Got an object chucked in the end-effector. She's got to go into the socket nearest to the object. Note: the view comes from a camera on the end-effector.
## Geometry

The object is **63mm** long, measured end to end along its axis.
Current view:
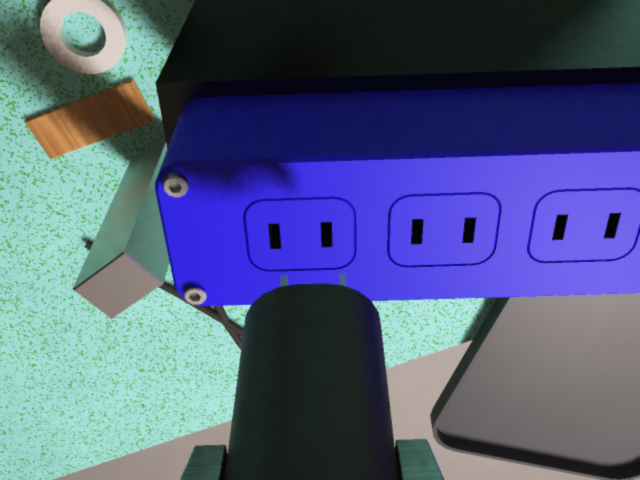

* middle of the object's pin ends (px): (313, 284)
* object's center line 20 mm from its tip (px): (313, 348)
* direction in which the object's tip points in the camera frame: [-0.01, -0.57, 0.82]
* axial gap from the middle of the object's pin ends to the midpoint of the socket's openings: 19.9 mm
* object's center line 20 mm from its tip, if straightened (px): (313, 348)
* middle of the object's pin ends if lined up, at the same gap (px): (299, 287)
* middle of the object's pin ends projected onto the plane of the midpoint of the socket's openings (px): (313, 232)
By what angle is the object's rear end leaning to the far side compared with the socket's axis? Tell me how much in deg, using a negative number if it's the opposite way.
0
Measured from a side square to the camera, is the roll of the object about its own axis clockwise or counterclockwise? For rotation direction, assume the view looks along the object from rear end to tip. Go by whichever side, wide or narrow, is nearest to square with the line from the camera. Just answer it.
counterclockwise
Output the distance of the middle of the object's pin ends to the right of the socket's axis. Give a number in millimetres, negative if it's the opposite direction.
+3.2
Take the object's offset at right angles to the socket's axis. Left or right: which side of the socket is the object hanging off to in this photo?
right
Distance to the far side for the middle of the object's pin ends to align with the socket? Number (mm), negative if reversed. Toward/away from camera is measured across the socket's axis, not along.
+1.0
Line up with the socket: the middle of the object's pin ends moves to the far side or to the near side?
far side
